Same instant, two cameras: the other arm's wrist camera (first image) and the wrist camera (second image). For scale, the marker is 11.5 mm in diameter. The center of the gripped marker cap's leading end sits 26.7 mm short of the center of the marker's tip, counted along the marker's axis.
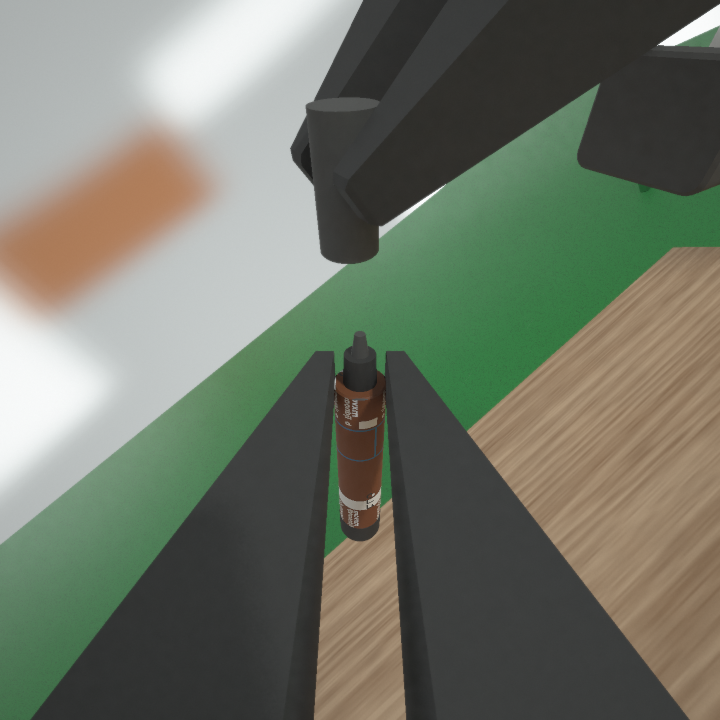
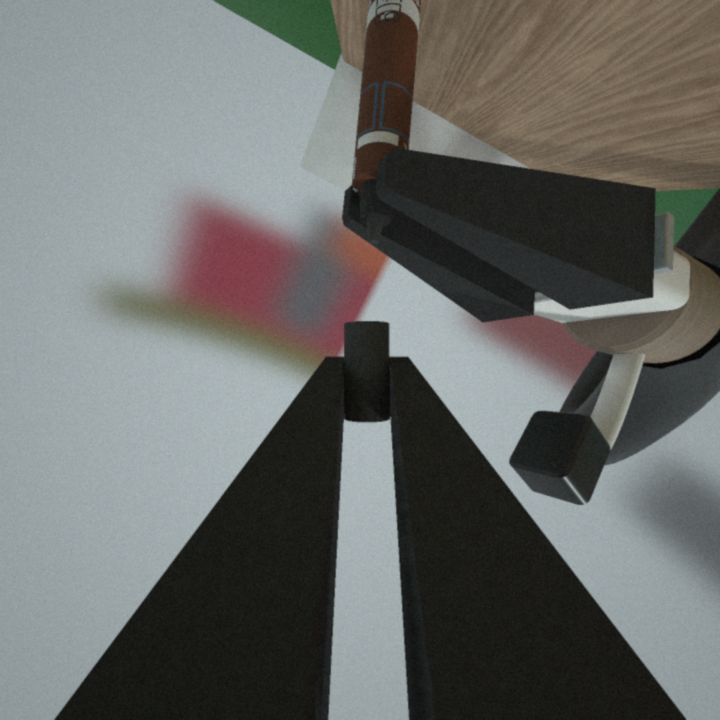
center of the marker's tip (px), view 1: (360, 333)
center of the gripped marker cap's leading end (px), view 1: (349, 250)
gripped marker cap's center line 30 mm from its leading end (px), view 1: (343, 113)
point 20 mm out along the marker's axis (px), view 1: (360, 271)
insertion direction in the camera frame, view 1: [0.00, 0.81, 0.59]
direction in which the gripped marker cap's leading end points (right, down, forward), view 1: [0.02, 0.73, 0.69]
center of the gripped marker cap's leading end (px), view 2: (366, 323)
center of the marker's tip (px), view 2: (373, 241)
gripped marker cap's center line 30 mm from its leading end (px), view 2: (367, 413)
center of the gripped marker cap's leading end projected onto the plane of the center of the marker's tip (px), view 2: (373, 245)
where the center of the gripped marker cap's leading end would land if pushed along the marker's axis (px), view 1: (351, 336)
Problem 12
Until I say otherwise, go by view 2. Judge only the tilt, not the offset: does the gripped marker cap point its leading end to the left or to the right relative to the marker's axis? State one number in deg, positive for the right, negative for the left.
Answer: -5
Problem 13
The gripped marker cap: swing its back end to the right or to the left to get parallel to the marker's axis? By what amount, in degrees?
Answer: left, 5°
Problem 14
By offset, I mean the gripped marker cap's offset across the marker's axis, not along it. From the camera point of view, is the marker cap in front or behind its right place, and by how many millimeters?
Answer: Behind, 3 mm
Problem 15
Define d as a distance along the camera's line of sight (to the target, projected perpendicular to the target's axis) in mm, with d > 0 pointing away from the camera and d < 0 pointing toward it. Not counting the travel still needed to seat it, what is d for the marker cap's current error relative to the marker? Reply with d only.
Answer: 3
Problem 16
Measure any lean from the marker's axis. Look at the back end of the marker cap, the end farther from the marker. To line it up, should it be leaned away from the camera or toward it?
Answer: Toward it
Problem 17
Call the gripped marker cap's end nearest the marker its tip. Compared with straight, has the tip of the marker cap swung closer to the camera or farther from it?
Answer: closer
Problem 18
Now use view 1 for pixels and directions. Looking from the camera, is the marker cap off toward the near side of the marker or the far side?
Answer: Near side
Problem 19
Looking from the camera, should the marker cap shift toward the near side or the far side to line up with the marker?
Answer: Far side
